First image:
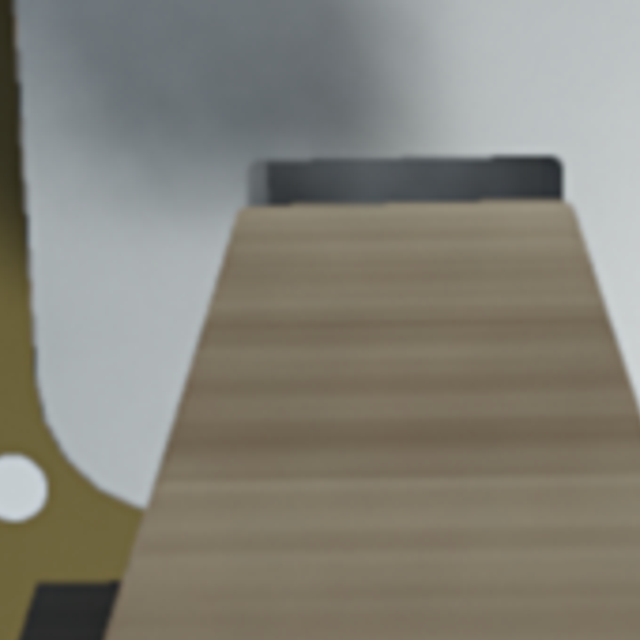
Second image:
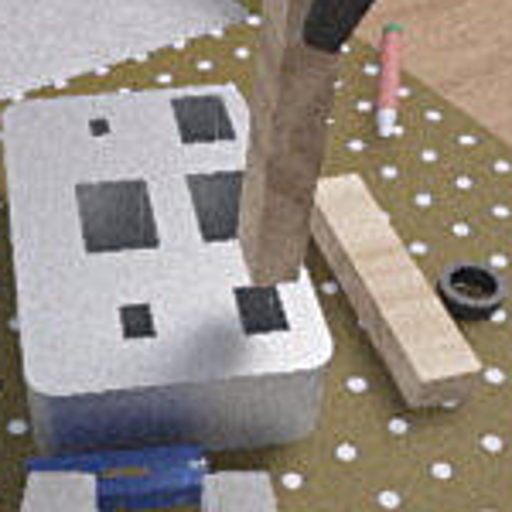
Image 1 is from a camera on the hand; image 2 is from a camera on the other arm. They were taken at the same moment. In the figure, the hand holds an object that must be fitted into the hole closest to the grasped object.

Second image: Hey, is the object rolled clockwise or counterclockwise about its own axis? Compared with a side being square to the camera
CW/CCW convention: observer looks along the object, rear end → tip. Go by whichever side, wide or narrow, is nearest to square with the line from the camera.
Counterclockwise

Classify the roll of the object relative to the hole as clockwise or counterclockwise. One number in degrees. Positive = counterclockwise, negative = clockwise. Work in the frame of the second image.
0

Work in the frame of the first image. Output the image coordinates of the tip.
x=405, y=316

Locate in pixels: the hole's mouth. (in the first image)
x=405, y=264

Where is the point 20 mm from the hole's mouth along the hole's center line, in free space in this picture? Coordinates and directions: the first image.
x=405, y=314

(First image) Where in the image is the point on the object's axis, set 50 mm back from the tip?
x=407, y=497

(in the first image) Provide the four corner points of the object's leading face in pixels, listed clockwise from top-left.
x=234, y=207, x=576, y=200, x=573, y=423, x=241, y=428

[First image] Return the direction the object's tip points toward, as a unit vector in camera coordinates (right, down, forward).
[0.04, -0.39, 0.92]

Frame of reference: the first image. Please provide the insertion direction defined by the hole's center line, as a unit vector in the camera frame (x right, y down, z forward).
[0.04, -0.39, 0.92]

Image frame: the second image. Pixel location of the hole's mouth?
x=261, y=308

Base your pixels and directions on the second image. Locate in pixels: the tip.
x=267, y=259

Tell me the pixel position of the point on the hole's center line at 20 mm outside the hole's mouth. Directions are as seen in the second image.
x=267, y=262

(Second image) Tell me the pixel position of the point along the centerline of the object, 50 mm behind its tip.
x=288, y=116

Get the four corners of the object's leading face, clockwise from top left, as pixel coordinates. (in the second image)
x=236, y=238, x=283, y=233, x=300, y=282, x=251, y=287

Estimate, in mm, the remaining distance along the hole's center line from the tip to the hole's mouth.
21 mm

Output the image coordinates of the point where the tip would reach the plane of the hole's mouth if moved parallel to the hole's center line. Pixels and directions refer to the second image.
x=260, y=308

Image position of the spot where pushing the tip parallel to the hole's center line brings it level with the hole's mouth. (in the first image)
x=405, y=263
